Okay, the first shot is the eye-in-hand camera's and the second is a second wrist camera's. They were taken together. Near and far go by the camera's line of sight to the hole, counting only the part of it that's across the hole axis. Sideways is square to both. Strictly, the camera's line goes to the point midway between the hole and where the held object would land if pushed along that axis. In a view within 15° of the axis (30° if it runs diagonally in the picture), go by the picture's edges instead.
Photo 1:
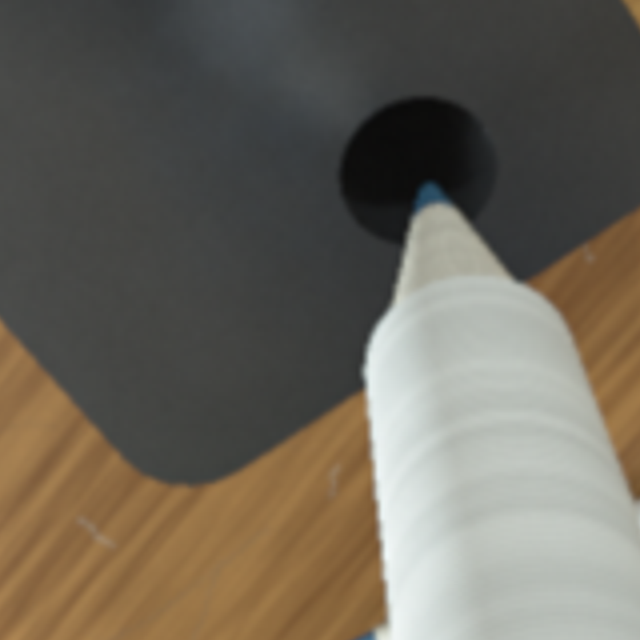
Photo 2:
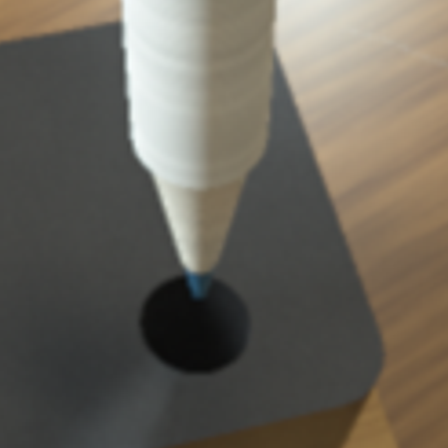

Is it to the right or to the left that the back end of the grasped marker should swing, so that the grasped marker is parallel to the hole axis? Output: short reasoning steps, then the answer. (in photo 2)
Leading end at (200, 292)
50 mm back along its center line: (200, 44)
If it were straight, that would be at (248, 54)
The difference has a component of 49.0 px to the left
At about 9.38 px/mm, that's 49.0 / 9.38 = 5.2 mm
Its back end leans asin(5.2 / 50) = 6° that way, so its leading end points to the right
Answer: Right
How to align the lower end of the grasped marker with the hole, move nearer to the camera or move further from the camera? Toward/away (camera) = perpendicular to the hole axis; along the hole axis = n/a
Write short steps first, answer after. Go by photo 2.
Photo 2: leading end at (200, 292), hole at (195, 323)
Photo 1: leading end at (429, 192), hole at (418, 172)
Let g be the gap along the axis, d the offset away from photo 2's camera, and s the offset to the right in photo 2
s ≈ -0.2 mm
In photo 2 it looks 4.4 mm out along the axis: 0.49 g + 0.87 d = 4.4
In photo 1 it looks 2.2 mm out along the axis: 0.4 g - 0.87 d + 0.31 s = 2.2
Solving: g = 7.5 mm, d = 0.8 mm
Answer: Nearer
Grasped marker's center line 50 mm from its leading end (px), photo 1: (494, 472)
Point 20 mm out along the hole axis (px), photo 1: (459, 249)
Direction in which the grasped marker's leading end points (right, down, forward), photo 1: [0.03, -0.38, 0.92]
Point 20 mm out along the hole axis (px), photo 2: (210, 250)
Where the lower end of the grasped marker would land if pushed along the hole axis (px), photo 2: (195, 318)
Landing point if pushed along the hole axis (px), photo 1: (415, 165)
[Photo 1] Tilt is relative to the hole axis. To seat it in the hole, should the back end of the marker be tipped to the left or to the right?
right
